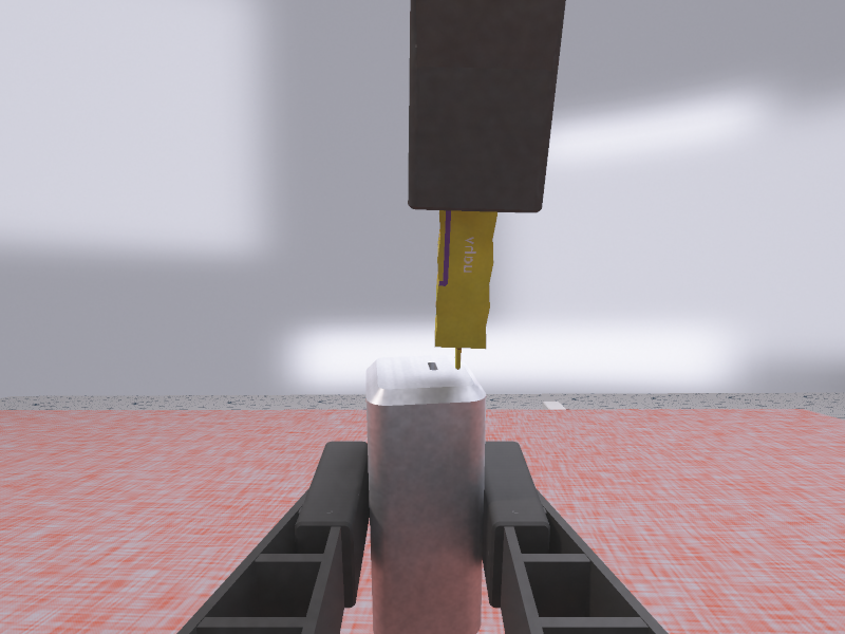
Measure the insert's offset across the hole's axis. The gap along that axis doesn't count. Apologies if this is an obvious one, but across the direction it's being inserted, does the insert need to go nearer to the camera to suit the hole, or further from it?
further
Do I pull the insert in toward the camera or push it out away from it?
Push it out away from the camera, 9.4 mm.
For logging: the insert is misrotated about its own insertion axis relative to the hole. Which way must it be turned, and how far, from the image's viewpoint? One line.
counterclockwise 8 degrees
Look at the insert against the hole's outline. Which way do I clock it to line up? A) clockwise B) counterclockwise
B
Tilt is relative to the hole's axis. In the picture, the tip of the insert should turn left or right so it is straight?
right
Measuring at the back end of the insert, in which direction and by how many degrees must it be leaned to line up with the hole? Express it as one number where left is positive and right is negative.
+2°
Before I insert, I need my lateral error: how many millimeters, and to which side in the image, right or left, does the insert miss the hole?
5.3 mm, right
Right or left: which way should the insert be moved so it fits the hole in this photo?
left
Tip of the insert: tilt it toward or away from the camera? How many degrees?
Toward, 11°
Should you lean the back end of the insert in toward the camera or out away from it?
away
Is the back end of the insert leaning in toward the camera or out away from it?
toward
